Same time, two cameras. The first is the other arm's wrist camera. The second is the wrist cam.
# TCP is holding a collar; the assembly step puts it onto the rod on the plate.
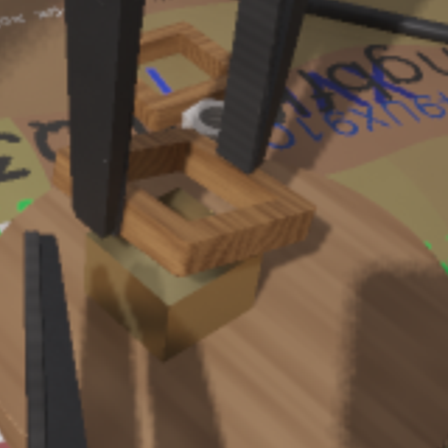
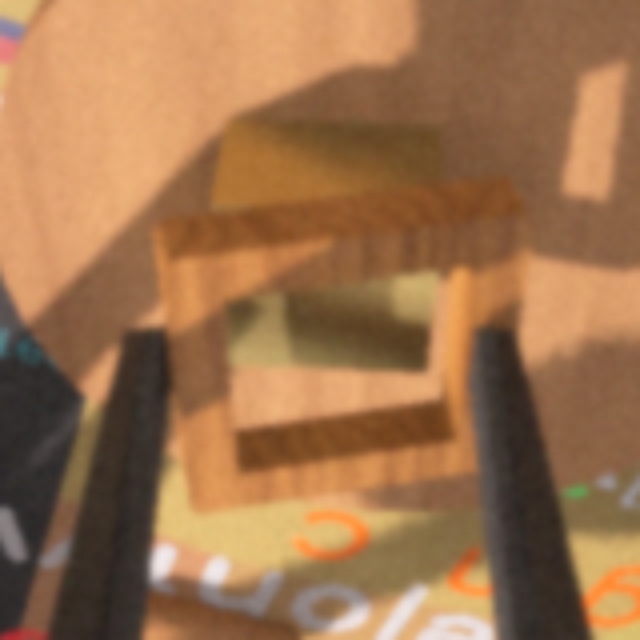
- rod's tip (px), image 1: [174, 242]
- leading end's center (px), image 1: [180, 210]
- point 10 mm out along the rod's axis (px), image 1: [178, 202]
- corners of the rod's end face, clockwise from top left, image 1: [85, 234], [178, 186], [263, 251], [169, 306]
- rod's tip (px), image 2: [326, 294]
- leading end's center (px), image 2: [336, 333]
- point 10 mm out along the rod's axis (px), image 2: [321, 357]
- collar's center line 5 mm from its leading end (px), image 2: [346, 363]
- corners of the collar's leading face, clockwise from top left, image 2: [152, 217], [514, 172], [482, 425], [183, 471]
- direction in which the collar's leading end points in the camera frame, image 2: [-0.20, -0.69, 0.70]
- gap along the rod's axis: 6.9 mm
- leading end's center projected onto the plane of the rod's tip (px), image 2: [339, 290]
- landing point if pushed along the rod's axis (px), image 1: [177, 237]
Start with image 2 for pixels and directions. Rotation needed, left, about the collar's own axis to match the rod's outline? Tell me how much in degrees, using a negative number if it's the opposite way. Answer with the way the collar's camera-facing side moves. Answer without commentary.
0
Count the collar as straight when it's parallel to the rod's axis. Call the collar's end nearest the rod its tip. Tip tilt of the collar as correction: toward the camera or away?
As correction, the tip should be tilted 4° toward the camera.
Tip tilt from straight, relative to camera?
4° away from the camera.
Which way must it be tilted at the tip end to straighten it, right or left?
right
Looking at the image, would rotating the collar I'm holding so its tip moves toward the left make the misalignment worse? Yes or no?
Yes
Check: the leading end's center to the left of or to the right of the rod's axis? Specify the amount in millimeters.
right, 1.4 mm
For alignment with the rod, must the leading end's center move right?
no
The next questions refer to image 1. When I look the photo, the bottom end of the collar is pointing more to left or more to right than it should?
left
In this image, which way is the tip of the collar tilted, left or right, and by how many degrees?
Left, 8 degrees
